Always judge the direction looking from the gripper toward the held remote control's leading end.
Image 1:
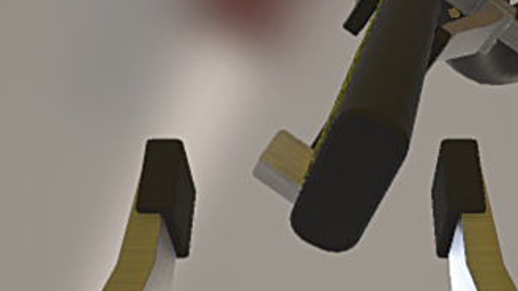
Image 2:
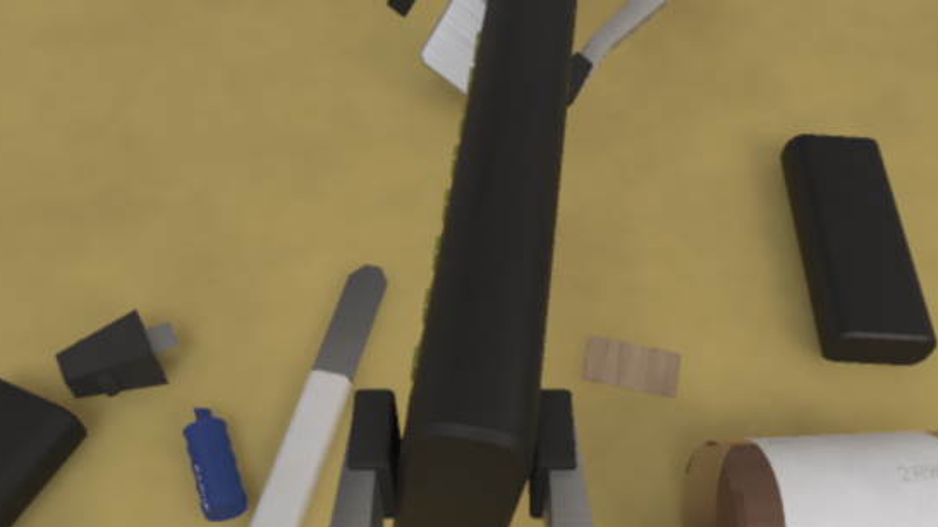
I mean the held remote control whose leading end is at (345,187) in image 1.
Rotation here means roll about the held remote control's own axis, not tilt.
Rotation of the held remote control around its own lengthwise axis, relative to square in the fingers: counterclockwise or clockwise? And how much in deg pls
clockwise, 8°
